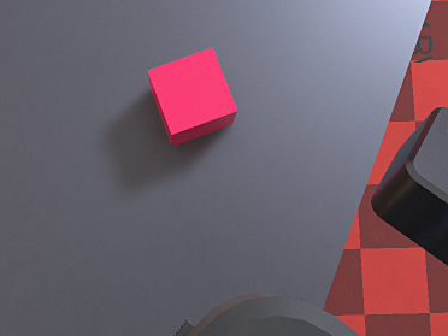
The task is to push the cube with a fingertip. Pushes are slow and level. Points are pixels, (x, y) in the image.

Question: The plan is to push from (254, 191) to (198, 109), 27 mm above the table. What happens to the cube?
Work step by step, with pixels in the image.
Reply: In the image, it goes mostly up.
The center of mass is at (191, 98).
The push's line passes through the center of mass.
Pushing up, through the center of mass, slides it with almost no turn.
Answer: It slides along with almost no turn.
